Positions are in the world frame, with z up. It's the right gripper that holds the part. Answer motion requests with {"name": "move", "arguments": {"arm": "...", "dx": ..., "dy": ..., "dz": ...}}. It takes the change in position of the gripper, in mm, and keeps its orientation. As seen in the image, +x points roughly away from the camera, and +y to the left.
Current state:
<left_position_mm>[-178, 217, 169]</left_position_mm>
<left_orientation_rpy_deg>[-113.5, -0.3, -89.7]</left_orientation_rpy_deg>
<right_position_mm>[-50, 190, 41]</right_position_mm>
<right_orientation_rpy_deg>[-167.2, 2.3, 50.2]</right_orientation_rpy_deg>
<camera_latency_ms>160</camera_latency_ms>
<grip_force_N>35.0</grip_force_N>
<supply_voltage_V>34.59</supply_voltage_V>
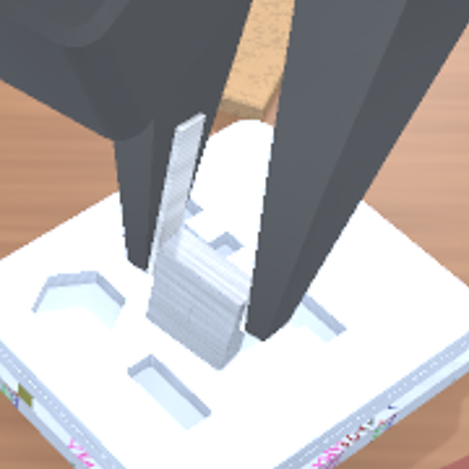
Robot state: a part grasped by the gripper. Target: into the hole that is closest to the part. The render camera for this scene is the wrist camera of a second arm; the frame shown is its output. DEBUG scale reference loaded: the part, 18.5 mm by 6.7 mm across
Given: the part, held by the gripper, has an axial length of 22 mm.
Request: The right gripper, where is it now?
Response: [-50, 190, 41]
